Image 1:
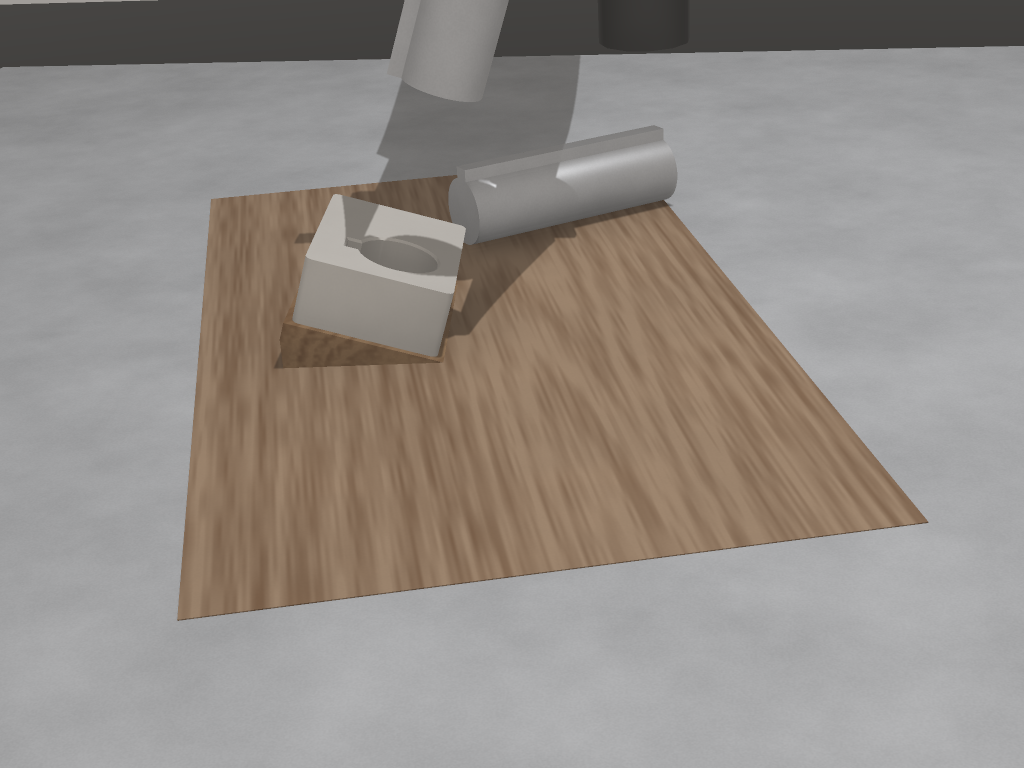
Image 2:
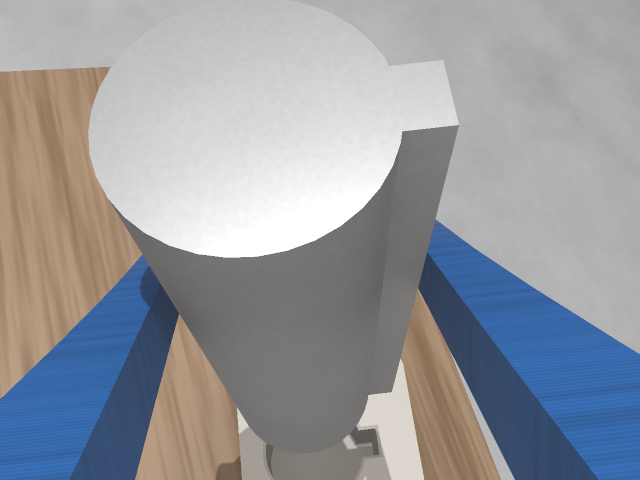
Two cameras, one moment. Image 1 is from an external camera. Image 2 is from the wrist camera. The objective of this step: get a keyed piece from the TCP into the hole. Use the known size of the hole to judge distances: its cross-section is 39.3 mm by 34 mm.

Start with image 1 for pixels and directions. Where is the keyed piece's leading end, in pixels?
(441, 86)

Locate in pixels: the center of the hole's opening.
(399, 254)

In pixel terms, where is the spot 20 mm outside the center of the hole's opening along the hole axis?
(409, 210)

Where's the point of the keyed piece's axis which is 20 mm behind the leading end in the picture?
(454, 38)

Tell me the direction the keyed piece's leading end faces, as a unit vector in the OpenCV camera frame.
[-0.27, 0.88, 0.40]

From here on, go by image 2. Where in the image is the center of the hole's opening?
(314, 449)

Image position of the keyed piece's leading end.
(303, 385)

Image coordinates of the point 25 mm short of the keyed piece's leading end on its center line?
(297, 357)

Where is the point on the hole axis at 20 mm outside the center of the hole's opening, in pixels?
(312, 437)

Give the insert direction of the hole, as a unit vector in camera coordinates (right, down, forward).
[0.01, 0.45, 0.89]

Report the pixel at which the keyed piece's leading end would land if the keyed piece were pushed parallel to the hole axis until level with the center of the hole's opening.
(310, 442)

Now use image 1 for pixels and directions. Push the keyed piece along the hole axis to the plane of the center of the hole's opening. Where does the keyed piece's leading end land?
(400, 257)

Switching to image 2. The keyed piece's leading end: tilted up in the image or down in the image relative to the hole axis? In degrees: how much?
1° up

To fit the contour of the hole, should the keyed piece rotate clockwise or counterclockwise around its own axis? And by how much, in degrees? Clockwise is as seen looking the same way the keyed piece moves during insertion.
1° counterclockwise

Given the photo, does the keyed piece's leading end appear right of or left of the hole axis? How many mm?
1 mm left

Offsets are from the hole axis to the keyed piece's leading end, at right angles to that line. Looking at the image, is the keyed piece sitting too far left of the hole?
Yes

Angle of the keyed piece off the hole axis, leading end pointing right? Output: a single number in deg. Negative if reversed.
1

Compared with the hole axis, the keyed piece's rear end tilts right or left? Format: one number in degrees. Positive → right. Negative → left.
-1
